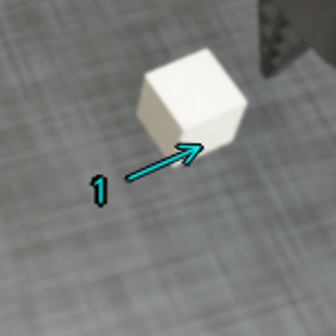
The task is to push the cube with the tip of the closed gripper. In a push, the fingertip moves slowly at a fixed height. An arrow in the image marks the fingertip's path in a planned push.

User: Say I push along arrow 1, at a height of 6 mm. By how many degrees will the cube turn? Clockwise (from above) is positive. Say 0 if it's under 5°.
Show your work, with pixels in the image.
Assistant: The push goes from (128, 178) to (198, 147).
In the image, it goes mostly right.
The center of mass is at (189, 108). Projected to the push's height, it's at (186, 119).
The push's line passes below the center of mass.
Pushing right, below the center of mass, turns it counterclockwise.
Answer: -23
